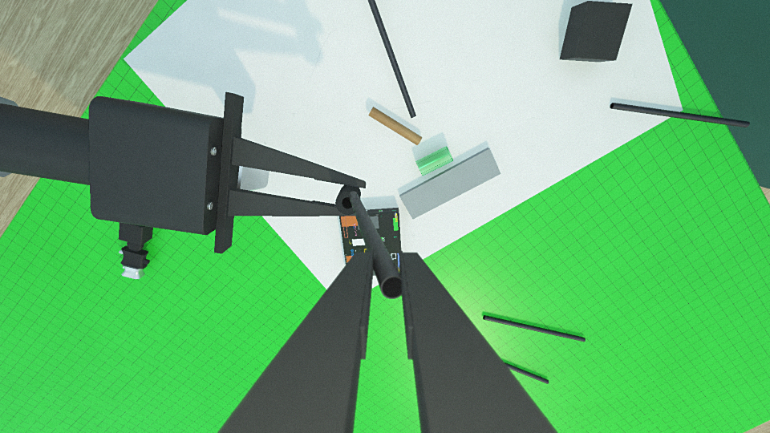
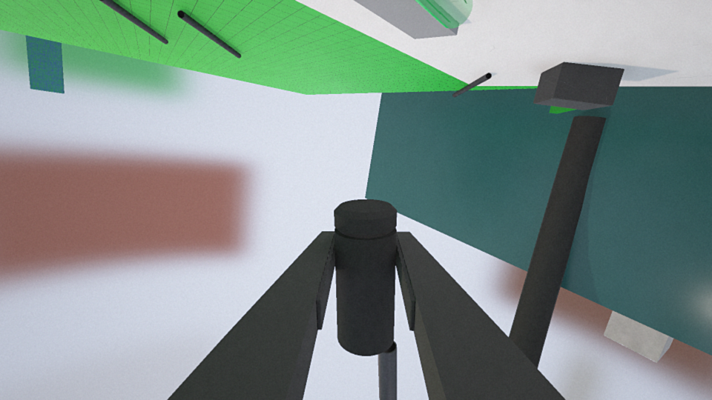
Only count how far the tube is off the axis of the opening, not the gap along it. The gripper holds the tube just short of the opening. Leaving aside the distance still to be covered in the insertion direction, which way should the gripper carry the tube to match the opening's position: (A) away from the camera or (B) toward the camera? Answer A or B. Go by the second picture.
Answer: B

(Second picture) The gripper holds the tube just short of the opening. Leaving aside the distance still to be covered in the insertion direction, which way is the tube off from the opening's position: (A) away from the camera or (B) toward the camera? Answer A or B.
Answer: A

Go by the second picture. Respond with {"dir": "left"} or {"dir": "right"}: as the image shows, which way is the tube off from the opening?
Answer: {"dir": "right"}

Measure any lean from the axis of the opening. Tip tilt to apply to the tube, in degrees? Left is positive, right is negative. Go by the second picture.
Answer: -2°

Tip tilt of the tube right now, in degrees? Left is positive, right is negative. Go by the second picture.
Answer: +2°

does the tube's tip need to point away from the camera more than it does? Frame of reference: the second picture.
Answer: yes

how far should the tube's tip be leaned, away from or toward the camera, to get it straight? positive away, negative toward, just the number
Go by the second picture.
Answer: +6°
